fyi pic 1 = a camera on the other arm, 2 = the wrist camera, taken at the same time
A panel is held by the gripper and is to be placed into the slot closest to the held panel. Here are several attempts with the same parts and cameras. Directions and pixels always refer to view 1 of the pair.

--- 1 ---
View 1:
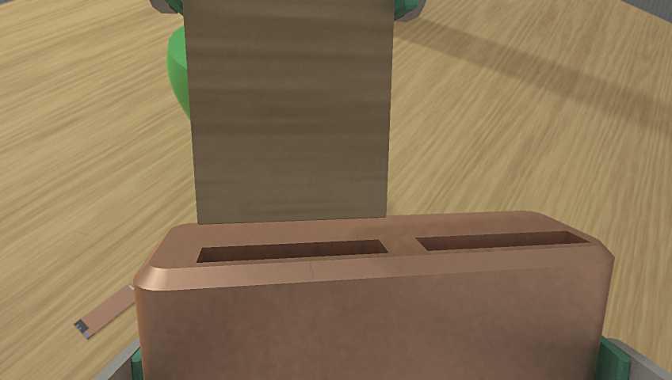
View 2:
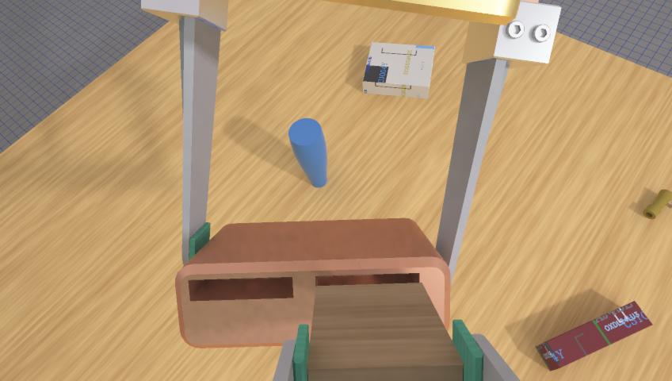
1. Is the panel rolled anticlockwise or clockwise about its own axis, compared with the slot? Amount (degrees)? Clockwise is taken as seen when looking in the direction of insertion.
0.0°

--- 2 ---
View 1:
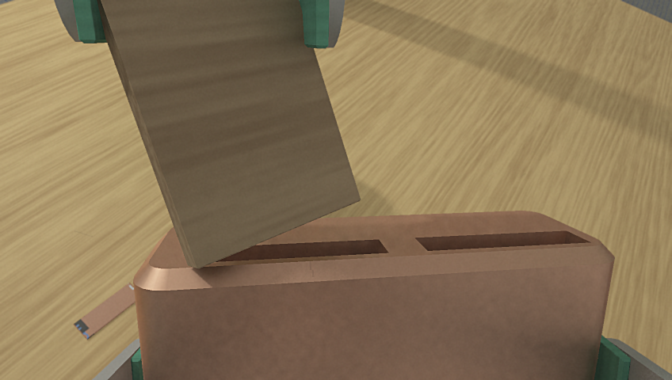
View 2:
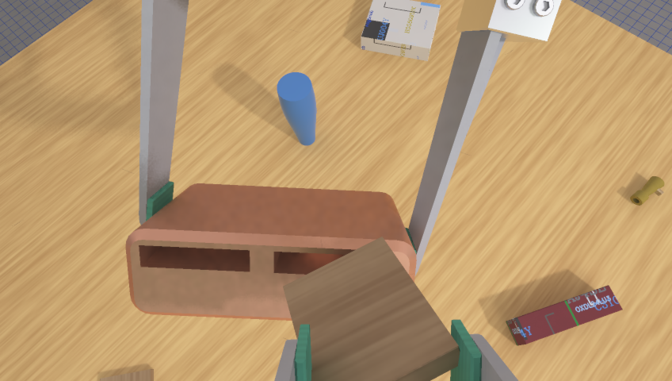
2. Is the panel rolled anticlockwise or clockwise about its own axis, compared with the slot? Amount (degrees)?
25.5° anticlockwise

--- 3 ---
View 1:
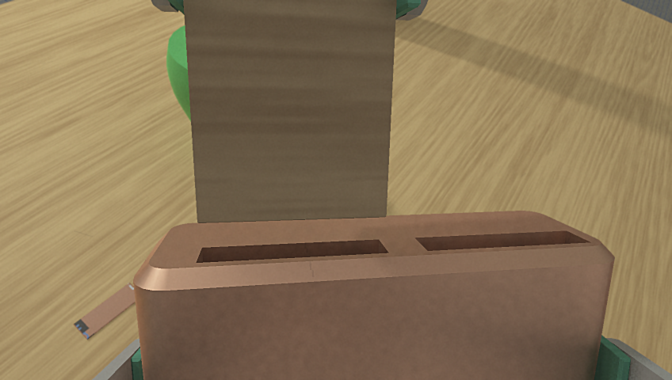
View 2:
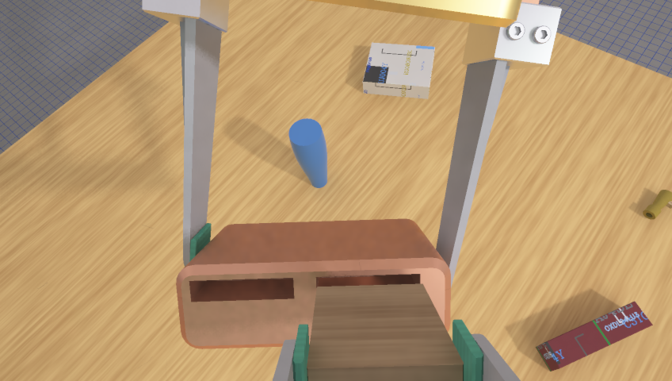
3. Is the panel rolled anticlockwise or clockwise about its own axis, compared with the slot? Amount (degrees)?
0.0°

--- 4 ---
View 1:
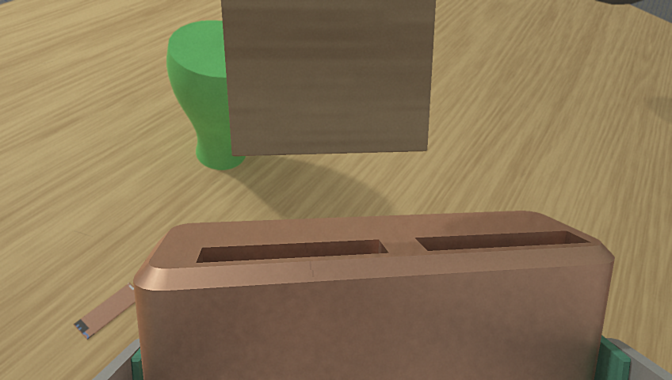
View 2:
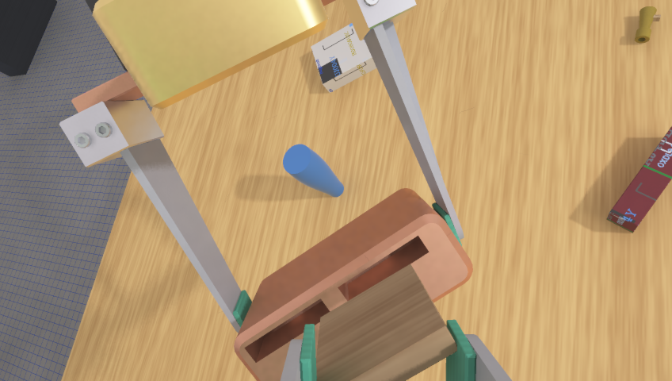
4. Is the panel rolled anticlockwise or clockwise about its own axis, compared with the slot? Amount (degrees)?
2.4° clockwise

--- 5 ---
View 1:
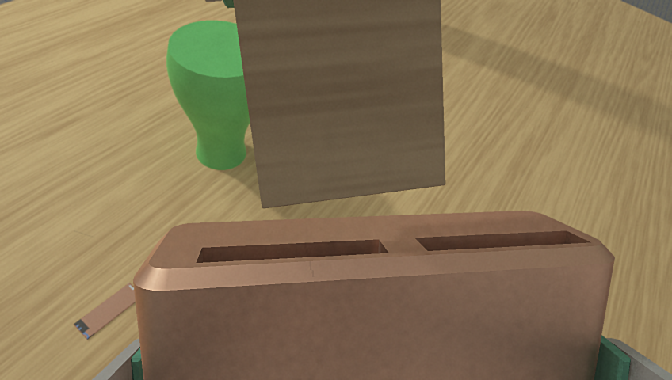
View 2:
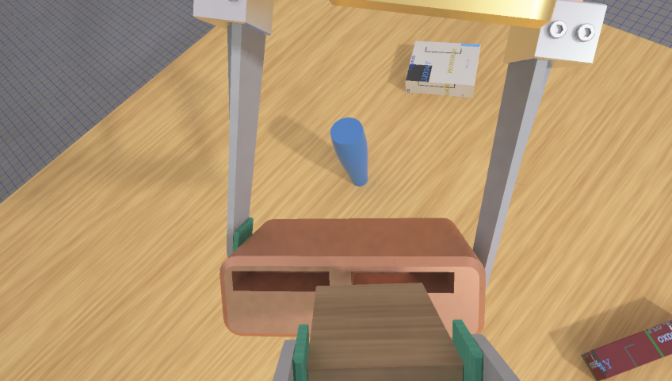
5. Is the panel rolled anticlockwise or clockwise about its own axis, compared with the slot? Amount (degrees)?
0.0°
